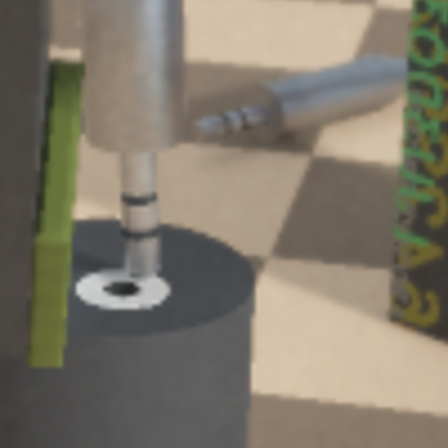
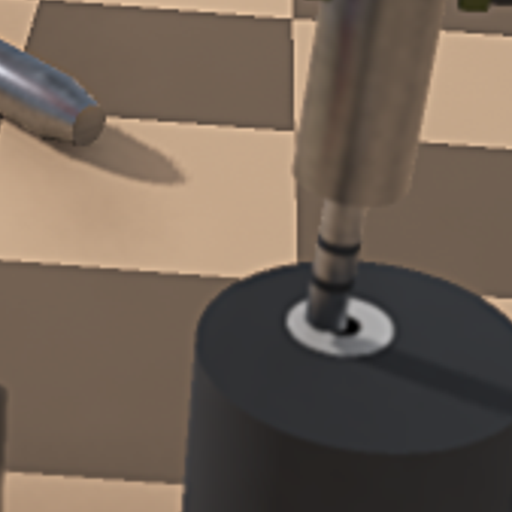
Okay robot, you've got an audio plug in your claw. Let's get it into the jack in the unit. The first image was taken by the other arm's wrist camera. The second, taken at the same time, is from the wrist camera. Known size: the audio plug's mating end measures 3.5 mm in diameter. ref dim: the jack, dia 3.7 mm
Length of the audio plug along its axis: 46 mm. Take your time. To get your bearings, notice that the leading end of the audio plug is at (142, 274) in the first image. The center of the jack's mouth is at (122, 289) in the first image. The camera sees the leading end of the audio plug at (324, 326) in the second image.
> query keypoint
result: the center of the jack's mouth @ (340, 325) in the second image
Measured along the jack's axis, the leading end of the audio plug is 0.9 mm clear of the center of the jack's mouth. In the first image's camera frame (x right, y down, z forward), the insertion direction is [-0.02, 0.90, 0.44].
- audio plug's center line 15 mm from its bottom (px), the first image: (136, 125)
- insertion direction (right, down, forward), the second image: [-0.08, 0.93, 0.37]
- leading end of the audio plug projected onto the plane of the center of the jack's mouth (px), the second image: (323, 336)
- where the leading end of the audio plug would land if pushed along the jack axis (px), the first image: (142, 283)
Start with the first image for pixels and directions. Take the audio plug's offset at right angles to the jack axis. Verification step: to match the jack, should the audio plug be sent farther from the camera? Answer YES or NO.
NO
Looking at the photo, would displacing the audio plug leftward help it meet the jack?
Yes
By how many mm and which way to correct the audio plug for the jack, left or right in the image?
1.9 mm left
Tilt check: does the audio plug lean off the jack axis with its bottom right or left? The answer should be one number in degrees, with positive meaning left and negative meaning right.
-3.3
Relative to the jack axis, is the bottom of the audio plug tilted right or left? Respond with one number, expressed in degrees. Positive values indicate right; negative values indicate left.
3.3
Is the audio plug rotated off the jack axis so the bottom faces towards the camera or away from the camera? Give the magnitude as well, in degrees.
0.8 degrees towards
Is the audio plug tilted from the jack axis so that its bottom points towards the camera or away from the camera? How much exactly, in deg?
0.8 degrees towards
